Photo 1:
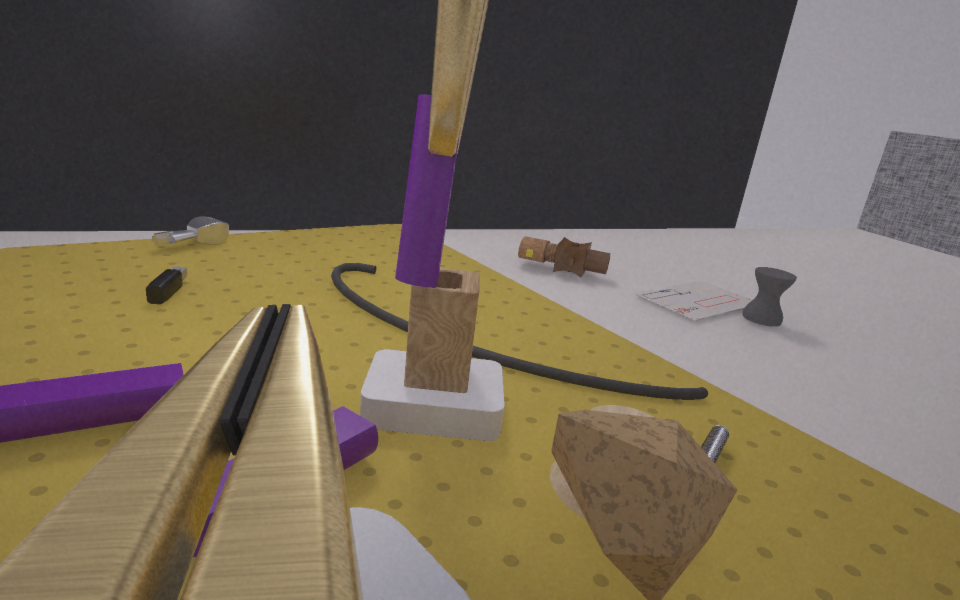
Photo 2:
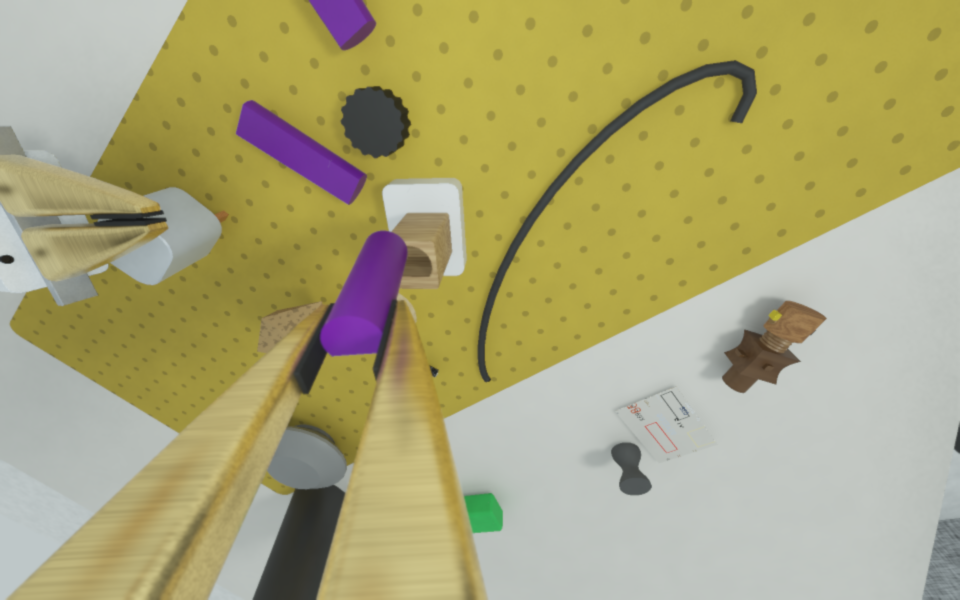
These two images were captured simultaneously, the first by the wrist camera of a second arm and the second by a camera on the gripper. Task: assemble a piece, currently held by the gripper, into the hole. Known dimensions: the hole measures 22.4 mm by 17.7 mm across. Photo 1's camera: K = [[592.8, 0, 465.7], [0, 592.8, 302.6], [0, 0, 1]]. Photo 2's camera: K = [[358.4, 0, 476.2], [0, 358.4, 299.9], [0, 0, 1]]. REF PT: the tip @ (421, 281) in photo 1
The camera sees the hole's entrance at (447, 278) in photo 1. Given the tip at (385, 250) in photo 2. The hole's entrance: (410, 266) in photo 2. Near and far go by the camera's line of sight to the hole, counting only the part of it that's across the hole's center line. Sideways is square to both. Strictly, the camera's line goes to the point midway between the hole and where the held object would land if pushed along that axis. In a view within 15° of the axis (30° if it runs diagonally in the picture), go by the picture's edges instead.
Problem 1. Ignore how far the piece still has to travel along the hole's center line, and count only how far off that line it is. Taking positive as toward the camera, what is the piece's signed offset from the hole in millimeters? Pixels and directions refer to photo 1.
+10.7 mm
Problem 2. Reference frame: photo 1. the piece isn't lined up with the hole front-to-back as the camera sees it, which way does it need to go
back, away from the camera
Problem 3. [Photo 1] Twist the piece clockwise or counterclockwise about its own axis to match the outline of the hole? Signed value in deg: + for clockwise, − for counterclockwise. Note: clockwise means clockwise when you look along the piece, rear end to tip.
0
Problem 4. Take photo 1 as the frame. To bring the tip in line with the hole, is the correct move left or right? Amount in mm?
right, 10.3 mm
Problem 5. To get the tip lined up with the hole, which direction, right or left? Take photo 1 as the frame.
right
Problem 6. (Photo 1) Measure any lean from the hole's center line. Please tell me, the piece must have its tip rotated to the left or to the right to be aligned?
To the right.
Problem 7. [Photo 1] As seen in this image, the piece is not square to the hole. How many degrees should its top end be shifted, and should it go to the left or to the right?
3 degrees, to the left
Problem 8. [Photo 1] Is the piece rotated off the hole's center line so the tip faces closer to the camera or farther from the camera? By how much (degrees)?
closer, 8°
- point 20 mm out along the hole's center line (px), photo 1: (451, 233)
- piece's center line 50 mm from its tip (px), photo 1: (439, 155)
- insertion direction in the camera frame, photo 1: [-0.10, 0.93, 0.36]
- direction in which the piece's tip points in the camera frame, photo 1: [-0.15, 0.96, 0.22]
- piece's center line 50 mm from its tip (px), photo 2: (365, 307)
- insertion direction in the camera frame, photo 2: [0.10, -0.53, 0.85]
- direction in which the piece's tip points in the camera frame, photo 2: [-0.05, -0.56, 0.83]
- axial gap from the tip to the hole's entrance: 1.8 mm
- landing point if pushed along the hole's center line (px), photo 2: (387, 249)
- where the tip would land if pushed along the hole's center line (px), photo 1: (421, 285)
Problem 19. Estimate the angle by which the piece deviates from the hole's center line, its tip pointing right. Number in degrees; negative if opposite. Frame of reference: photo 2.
-8
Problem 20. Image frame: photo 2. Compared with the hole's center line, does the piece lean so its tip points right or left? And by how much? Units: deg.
left, 8°
